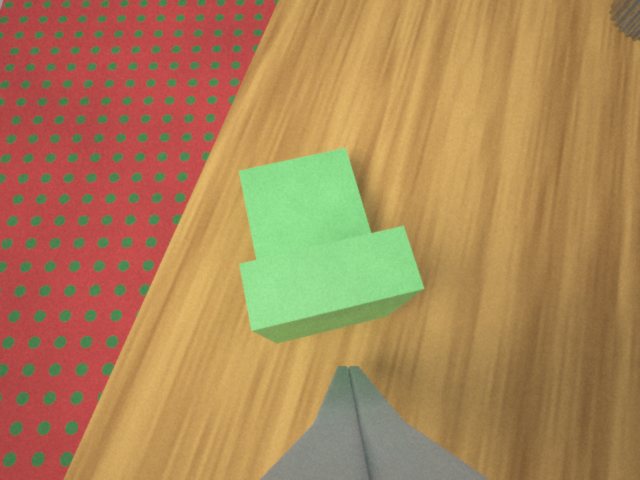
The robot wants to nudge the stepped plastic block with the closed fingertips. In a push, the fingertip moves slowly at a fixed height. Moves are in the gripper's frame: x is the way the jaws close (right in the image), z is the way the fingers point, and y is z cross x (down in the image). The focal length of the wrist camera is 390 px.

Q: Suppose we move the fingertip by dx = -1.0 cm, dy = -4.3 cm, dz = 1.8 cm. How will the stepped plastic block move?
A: It slides along with almost no turn.

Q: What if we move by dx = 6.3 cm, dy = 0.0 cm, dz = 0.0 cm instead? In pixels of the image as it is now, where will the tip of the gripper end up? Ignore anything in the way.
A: (511, 378)

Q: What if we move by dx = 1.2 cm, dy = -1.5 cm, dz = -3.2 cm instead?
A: (394, 379)
